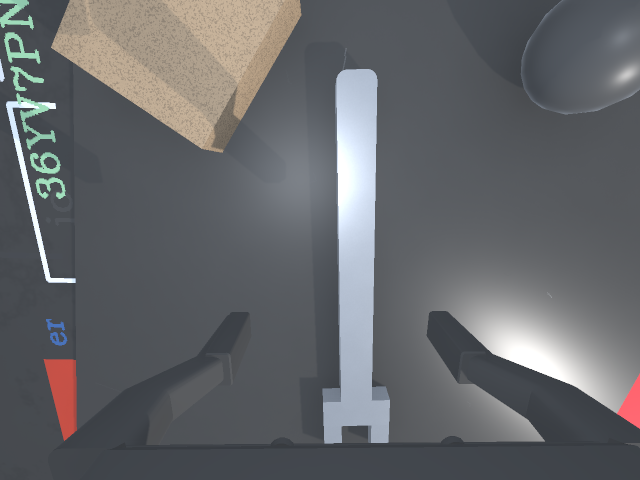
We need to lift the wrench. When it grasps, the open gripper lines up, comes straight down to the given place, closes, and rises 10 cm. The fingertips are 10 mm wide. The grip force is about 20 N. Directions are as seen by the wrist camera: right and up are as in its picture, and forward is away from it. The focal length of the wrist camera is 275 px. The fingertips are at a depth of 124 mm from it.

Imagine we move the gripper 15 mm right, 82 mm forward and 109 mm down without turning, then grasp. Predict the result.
It swings in the fingers, since they grip too far from its center of mass.

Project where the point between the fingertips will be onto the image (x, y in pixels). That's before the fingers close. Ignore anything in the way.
(351, 435)

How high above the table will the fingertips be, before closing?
5 mm

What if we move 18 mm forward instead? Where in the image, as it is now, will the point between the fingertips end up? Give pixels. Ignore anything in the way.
(336, 313)

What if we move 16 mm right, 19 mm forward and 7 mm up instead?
(368, 299)
